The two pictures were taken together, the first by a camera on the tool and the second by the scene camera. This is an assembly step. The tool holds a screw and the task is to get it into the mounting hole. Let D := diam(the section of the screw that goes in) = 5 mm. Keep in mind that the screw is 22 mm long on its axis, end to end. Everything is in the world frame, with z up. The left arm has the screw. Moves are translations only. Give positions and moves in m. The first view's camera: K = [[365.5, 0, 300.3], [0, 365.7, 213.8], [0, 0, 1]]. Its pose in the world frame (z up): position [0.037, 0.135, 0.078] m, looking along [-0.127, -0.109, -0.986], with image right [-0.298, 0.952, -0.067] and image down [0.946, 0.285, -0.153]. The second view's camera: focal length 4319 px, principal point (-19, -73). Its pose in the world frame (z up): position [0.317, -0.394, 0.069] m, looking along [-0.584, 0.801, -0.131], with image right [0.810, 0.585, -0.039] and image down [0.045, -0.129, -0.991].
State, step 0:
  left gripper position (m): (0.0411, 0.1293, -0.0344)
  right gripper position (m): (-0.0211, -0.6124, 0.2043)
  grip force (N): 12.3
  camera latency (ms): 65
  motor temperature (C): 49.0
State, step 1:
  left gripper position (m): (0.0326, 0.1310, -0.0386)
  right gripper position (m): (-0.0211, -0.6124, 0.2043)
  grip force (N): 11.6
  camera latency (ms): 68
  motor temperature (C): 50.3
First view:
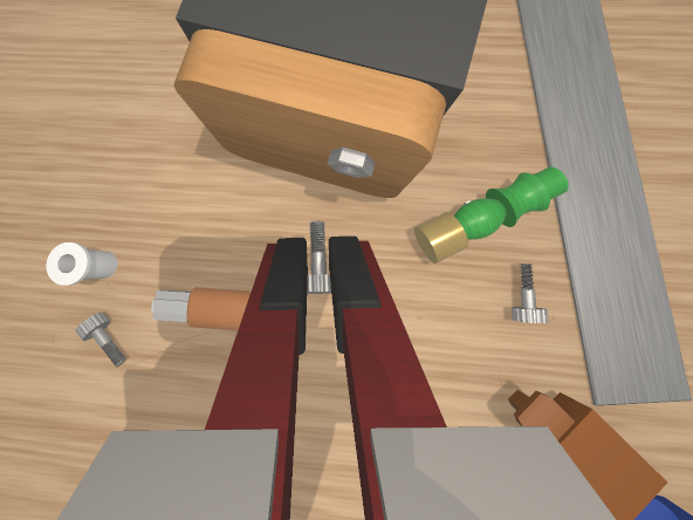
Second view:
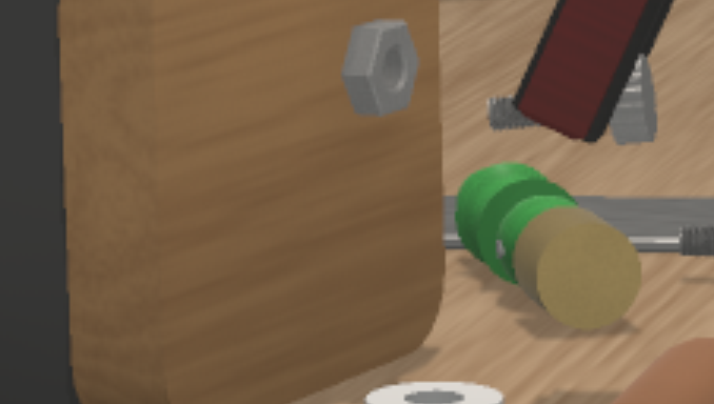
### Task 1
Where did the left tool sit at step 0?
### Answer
(0.0411, 0.1293, -0.0344)
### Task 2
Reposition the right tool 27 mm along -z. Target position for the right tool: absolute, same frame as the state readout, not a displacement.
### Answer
(-0.0211, -0.6124, 0.1773)
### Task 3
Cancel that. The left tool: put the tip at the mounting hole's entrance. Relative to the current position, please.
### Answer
(-0.0183, 0.0050, 0.0045)
